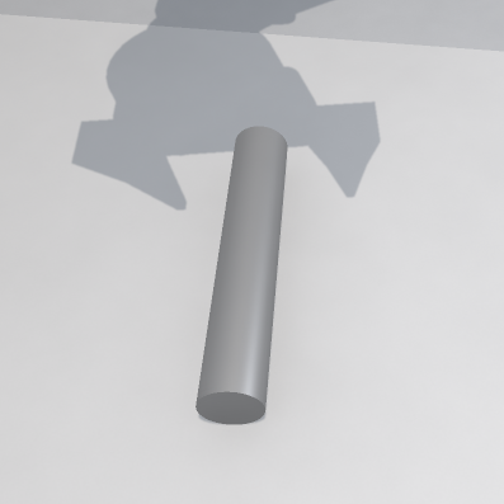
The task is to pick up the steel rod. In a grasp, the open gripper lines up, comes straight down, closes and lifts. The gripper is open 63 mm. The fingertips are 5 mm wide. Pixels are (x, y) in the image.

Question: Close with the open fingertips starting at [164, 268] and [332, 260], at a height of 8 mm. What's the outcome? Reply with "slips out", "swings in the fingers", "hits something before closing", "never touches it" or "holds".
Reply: holds
